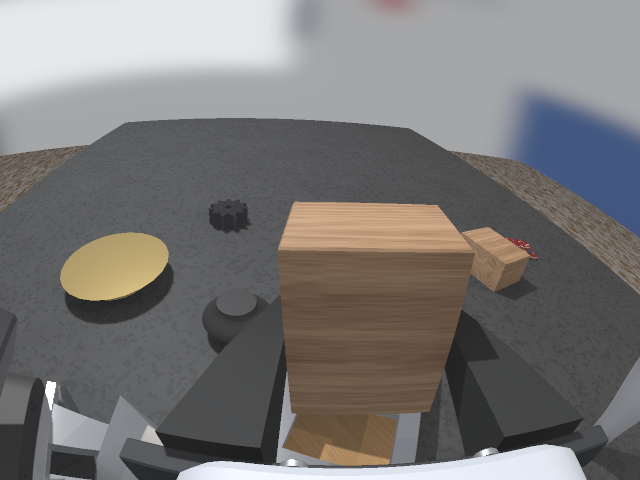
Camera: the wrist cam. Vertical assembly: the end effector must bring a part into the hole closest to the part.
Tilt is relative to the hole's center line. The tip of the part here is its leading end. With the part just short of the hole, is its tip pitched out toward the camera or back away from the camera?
Out toward the camera

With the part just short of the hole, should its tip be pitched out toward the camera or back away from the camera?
Back away from the camera

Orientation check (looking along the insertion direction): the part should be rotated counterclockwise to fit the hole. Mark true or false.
False

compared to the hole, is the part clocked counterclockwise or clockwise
counterclockwise

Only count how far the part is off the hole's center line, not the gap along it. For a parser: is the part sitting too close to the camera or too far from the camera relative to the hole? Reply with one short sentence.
It is too far from the camera.

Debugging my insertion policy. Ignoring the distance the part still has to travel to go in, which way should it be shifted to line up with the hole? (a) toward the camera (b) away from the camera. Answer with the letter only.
a

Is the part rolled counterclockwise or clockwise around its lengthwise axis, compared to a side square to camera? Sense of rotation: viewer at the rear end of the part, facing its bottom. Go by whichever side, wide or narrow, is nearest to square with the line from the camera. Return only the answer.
Counterclockwise

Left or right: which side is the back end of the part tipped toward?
Left

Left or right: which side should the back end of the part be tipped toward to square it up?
Right
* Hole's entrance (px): (344, 432)
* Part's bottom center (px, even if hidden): (359, 380)
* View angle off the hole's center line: 29 deg
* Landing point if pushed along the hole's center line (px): (344, 429)
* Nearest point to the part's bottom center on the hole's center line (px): (358, 383)
